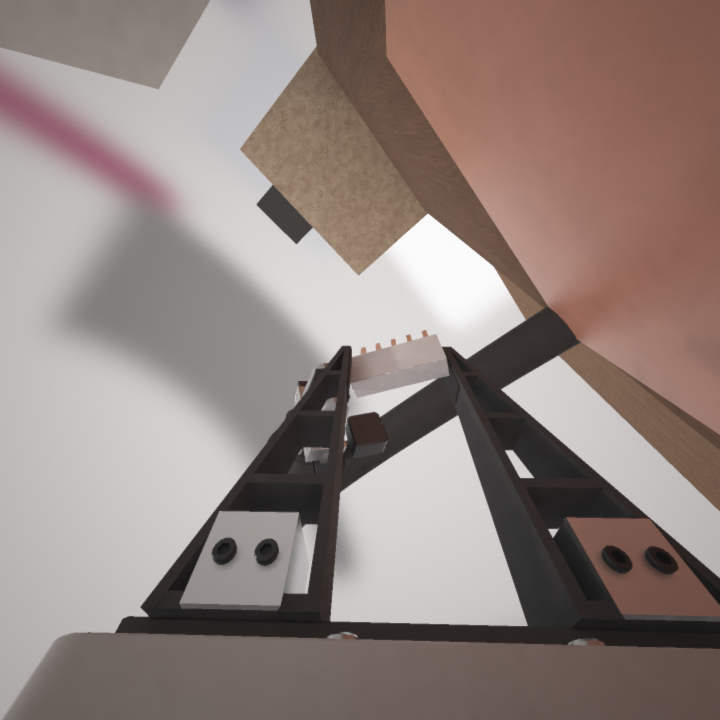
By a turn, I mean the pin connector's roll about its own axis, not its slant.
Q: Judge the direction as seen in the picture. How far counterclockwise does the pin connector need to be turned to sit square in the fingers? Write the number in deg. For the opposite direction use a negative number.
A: -18.3
